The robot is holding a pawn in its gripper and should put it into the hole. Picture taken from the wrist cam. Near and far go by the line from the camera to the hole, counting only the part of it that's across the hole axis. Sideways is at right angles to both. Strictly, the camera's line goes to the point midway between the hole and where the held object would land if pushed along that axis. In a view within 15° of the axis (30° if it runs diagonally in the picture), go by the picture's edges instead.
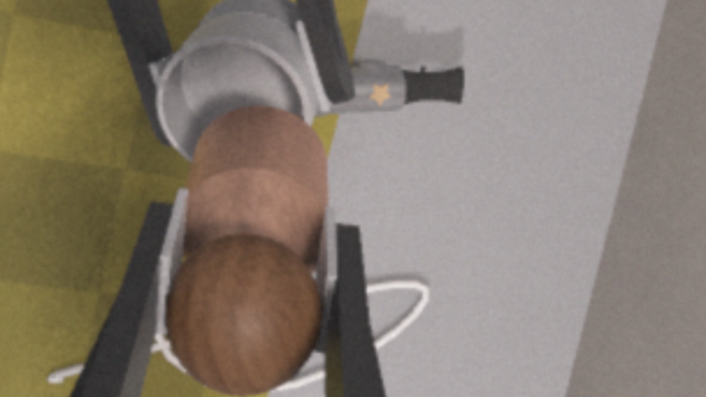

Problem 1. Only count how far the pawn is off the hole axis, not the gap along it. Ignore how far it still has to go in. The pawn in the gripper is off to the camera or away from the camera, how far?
Away from the camera, 4.1 mm.

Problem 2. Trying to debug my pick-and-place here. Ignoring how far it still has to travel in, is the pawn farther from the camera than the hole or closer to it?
Farther

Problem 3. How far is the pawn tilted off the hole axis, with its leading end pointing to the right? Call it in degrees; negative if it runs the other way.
-8

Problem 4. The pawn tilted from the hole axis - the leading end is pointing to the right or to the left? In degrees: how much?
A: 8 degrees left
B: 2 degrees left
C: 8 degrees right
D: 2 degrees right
A

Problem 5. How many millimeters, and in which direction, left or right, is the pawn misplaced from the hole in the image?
9.2 mm, right

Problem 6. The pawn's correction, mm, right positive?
-9.2 mm
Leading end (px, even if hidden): [260, 164]
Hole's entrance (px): [231, 111]
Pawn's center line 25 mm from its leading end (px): [251, 242]
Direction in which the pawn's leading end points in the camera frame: [0.06, -0.43, 0.90]
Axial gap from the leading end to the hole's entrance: 6.2 mm
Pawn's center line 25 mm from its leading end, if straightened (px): [229, 239]
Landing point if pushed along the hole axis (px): [267, 148]
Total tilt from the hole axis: 8 degrees
